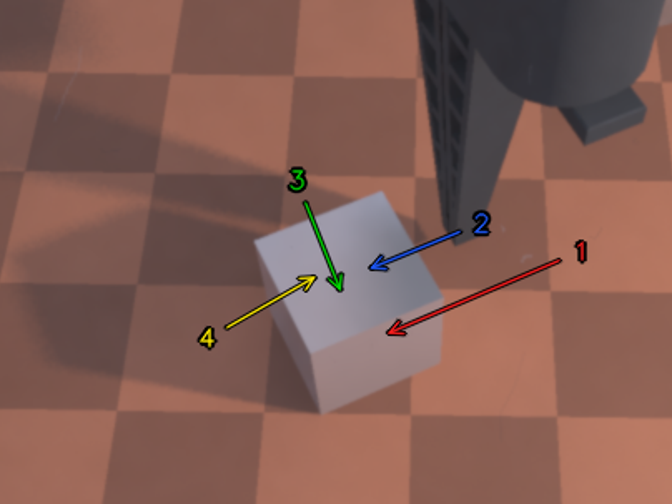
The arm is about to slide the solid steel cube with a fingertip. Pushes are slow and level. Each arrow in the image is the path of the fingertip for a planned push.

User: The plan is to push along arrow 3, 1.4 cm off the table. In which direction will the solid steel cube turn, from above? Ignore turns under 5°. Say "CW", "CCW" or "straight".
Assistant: straight
